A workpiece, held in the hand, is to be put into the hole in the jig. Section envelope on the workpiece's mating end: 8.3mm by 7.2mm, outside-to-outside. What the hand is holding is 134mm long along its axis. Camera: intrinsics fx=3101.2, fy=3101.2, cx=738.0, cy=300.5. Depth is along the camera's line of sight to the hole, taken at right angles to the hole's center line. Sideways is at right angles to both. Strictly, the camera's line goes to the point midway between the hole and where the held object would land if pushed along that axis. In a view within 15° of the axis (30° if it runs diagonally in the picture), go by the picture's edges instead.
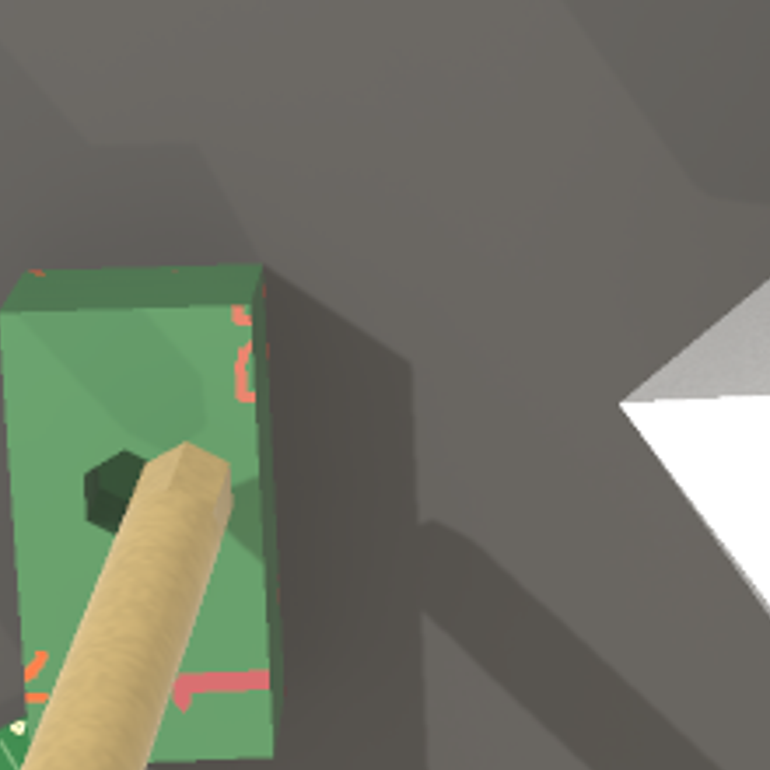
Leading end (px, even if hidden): (190, 482)
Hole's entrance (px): (127, 496)
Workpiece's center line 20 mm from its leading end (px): (149, 592)
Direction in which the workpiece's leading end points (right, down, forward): [0.00, -0.38, 0.92]
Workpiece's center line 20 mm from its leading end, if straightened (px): (167, 557)
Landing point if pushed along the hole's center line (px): (197, 459)
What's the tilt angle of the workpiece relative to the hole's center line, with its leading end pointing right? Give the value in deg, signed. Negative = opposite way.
1
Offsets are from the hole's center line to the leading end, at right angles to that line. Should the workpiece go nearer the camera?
No
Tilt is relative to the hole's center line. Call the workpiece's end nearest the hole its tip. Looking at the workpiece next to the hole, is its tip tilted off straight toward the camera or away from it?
Its tip is tilted off toward the camera.
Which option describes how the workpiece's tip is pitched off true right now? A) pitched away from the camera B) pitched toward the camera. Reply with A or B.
B
